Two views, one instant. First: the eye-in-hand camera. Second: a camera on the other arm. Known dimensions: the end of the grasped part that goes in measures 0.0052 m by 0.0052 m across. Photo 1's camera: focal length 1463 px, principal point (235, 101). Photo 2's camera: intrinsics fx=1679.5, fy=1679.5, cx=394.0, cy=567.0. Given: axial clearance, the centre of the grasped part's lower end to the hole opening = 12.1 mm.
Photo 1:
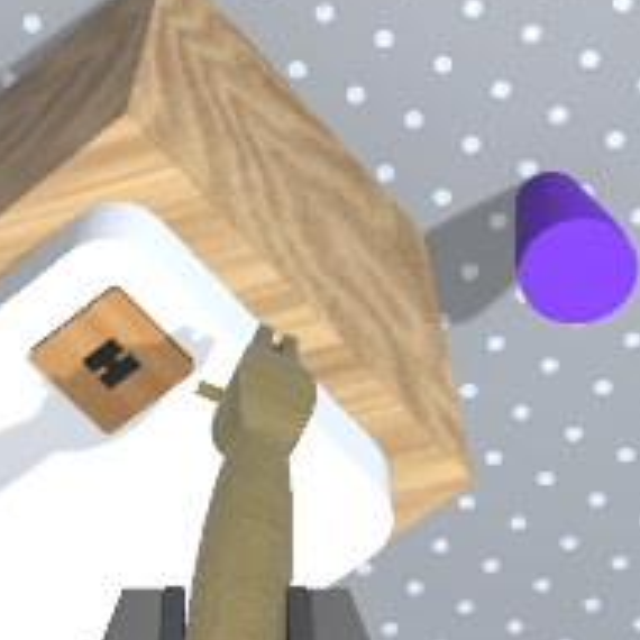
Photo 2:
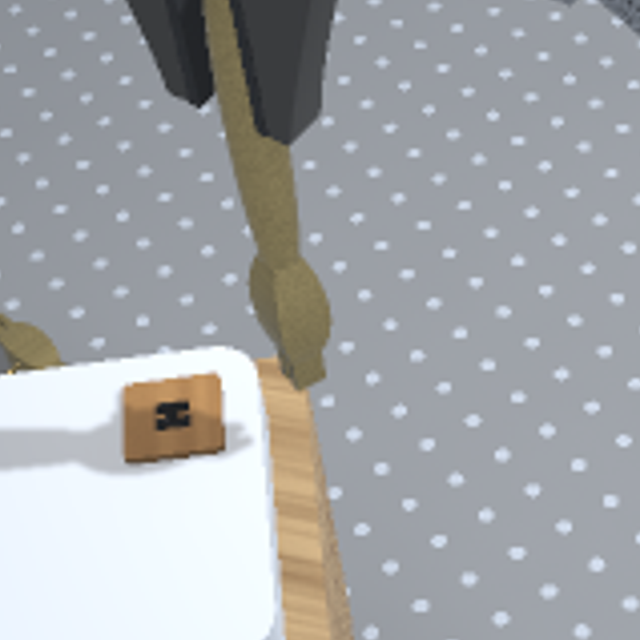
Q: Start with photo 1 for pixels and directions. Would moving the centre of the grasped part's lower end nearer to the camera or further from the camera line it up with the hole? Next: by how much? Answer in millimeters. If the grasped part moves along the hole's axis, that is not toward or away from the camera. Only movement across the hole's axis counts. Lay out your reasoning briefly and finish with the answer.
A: Photo 1: tip at (271, 346), hole at (111, 363)
Photo 2: tip at (304, 376), hole at (172, 415)
Let g be the gap along the axis, d the offset away from photo 1's camera, and s the offset to the right in photo 1
s ≈ 20.3 mm
In photo 1 it looks -5.7 mm out along the axis: 0.53 g + 0.85 d - 0.08 s = -5.7
In photo 2 it looks 0.3 mm out along the axis: 0.67 g - 0.4 d - 0.62 s = 0.3
Solving: g = 11.9 mm, d = -12.2 mm
Answer: 12.2 mm further

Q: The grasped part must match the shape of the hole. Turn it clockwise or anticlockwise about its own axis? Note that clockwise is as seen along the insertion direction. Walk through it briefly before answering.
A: Across its tip, its midline runs from (252, 338) to (290, 354)
Matched to the hole, that would run from (258, 331) to (285, 361)
So it's rolled about 26° anticlockwise
Answer: clockwise

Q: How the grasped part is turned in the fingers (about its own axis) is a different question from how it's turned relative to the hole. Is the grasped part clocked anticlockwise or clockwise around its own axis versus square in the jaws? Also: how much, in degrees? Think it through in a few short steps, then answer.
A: Across its tip, its midline runs from (252, 338) to (290, 354)
Square in the fingers, that would run from (250, 345) to (292, 347)
So it's rolled about 23° clockwise
Answer: 23 deg clockwise

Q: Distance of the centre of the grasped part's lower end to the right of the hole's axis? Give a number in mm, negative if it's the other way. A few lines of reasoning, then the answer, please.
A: Tip at (271, 346), hole at (111, 363)
Gap along the axis ≈ 12.1 mm
Pushed straight in, it lands at (272, 299)
Its miss has a component of 152.8 px to the right
Scale that way ≈ 7.53 px/mm
Offset = 152.8 / 7.53 = 20.3 mm
Answer: 20.3

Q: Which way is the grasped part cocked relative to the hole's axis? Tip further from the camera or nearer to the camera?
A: further

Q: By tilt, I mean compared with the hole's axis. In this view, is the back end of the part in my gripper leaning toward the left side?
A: Yes

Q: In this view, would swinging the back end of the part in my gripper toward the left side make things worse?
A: Yes

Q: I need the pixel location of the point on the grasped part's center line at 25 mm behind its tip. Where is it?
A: (258, 456)

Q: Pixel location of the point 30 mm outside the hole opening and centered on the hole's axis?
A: (83, 500)

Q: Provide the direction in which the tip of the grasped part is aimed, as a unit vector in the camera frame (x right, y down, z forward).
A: [0.08, -0.31, 0.95]

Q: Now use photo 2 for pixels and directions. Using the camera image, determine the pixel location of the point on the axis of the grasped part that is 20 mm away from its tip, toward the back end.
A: (284, 277)

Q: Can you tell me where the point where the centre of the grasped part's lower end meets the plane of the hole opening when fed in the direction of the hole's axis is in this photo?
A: (313, 426)

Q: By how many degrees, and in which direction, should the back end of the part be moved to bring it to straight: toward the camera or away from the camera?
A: 4°, toward the camera

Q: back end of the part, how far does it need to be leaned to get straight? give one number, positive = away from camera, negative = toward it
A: -4°
